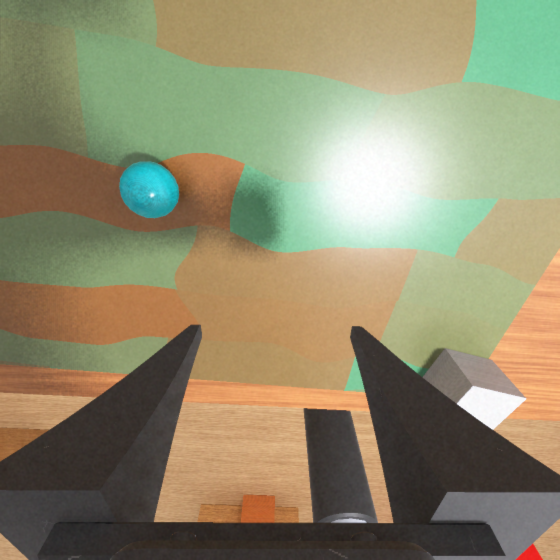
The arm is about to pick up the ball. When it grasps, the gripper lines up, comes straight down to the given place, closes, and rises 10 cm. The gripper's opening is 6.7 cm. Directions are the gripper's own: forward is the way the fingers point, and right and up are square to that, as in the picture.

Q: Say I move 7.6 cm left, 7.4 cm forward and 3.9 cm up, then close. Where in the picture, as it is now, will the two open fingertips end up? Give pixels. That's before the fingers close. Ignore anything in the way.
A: (97, 199) and (207, 201)

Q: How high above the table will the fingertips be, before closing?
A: 1.9 cm

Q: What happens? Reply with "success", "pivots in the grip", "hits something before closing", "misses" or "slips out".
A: success

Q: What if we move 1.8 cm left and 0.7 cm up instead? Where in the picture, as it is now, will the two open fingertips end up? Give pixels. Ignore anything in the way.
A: (158, 316) and (312, 318)
